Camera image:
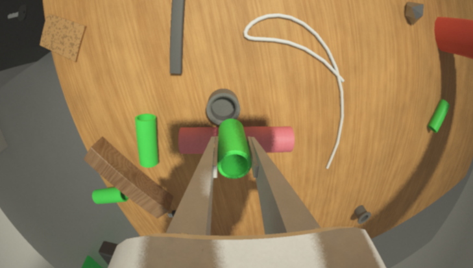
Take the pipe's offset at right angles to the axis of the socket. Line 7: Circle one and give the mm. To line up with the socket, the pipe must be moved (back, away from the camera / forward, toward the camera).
Forward, toward the camera, 14.8 mm
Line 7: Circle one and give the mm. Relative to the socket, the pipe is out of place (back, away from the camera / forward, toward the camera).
Back, away from the camera, 14.8 mm
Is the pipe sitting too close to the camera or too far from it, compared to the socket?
Too far
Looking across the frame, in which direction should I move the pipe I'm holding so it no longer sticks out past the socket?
To the left.
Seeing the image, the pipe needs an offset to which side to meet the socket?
The left
